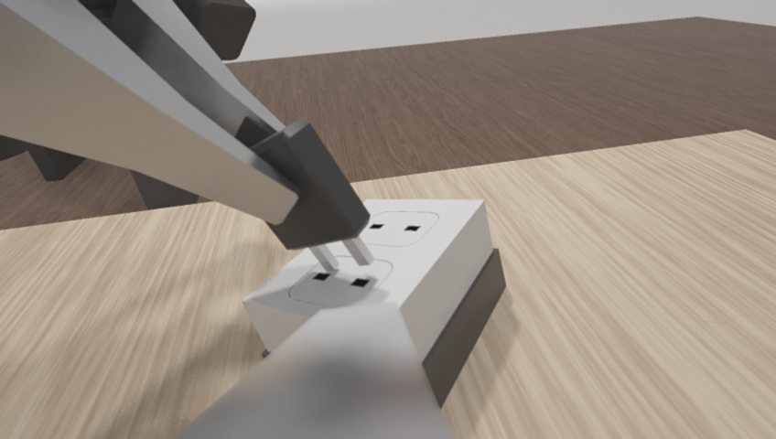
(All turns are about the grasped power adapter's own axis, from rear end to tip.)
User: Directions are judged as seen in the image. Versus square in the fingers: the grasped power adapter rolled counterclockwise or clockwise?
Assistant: clockwise

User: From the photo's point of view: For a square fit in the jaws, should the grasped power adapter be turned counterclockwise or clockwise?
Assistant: counterclockwise

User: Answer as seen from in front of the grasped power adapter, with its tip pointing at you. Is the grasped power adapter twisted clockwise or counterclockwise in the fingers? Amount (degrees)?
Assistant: counterclockwise, 28°

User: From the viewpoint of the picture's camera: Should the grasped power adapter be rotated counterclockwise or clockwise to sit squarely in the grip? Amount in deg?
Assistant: counterclockwise, 28°
